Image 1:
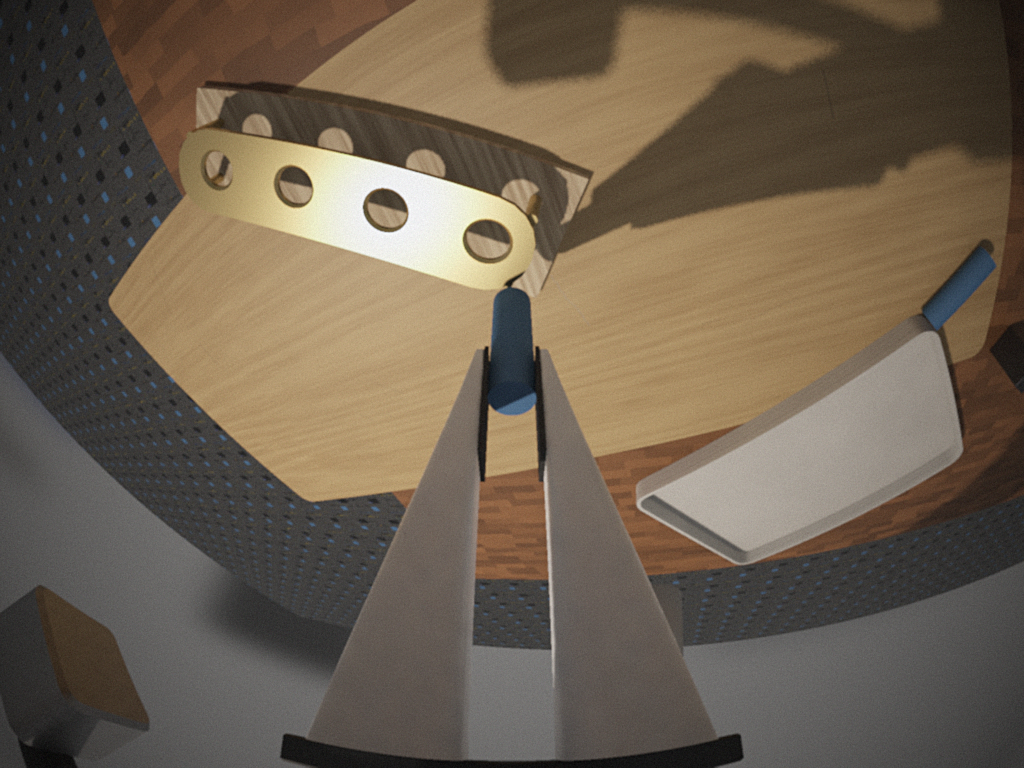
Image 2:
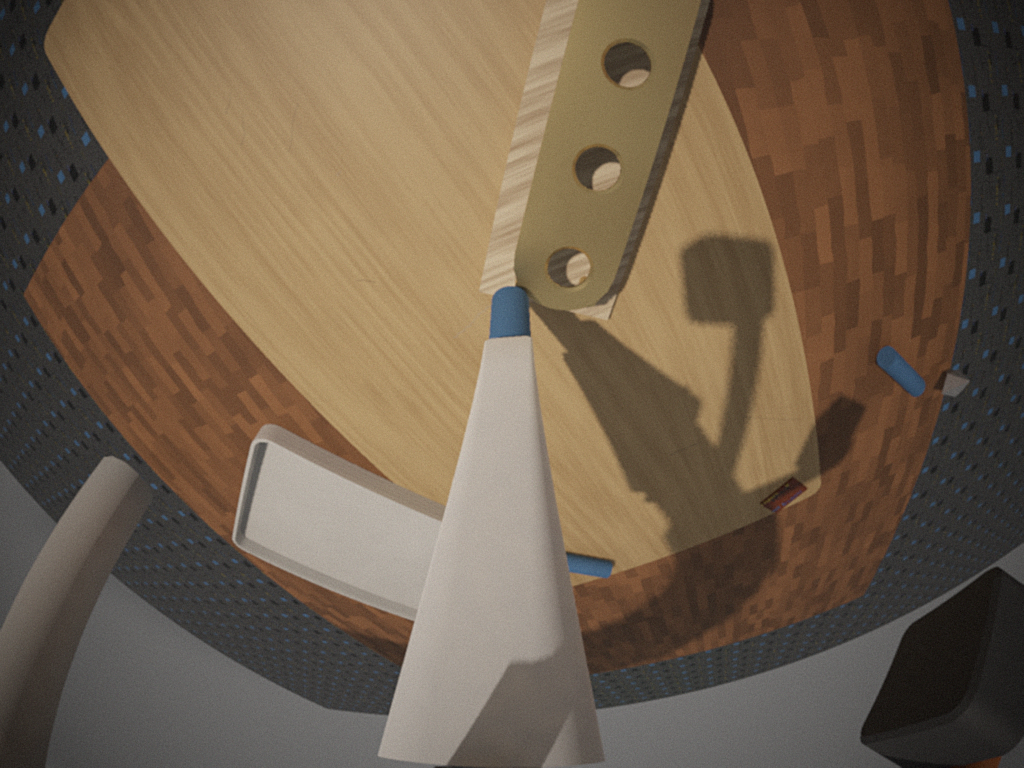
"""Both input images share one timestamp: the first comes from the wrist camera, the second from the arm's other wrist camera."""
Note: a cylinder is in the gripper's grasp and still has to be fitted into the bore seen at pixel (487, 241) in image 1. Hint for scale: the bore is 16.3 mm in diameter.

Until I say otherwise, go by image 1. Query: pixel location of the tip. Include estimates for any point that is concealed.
[512, 303]

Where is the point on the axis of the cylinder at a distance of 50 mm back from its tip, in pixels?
[512, 396]

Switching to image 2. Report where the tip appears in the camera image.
[510, 301]

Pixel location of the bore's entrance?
[569, 269]

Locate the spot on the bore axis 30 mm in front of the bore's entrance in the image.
[576, 304]

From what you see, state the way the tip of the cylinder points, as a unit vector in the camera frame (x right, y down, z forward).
[0.00, -0.68, 0.73]

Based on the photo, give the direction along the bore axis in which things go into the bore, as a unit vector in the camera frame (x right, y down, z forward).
[0.03, -0.59, 0.81]

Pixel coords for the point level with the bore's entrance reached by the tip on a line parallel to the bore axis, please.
[510, 296]

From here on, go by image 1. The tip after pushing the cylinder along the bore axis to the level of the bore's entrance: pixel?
[513, 296]

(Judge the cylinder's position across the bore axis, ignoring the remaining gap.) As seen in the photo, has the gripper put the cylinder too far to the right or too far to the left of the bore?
It has put it too far to the right.

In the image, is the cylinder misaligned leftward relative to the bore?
No

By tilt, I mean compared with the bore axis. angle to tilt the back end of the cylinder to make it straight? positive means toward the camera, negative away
-3°

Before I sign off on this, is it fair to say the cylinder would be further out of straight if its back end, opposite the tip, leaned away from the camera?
No

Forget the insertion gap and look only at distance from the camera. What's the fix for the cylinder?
Move it toward the camera.

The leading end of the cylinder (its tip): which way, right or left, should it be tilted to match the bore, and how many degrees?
Right, 7°

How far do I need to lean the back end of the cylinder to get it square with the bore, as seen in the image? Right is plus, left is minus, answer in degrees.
-7°

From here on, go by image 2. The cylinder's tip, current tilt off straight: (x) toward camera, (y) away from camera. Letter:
x
